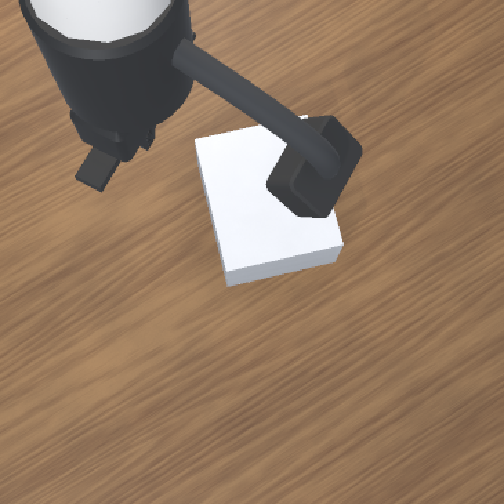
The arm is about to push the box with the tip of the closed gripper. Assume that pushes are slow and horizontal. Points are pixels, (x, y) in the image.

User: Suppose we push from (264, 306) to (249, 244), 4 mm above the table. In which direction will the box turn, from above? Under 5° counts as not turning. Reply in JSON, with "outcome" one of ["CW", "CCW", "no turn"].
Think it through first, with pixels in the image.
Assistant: In the image, it goes mostly up.
The center of mass is at (266, 202). Projected to the push's height, it's at (265, 210).
The push's line passes left of the center of mass.
Pushing up, left of the center of mass, turns it clockwise.
Answer: {"outcome": "CW"}
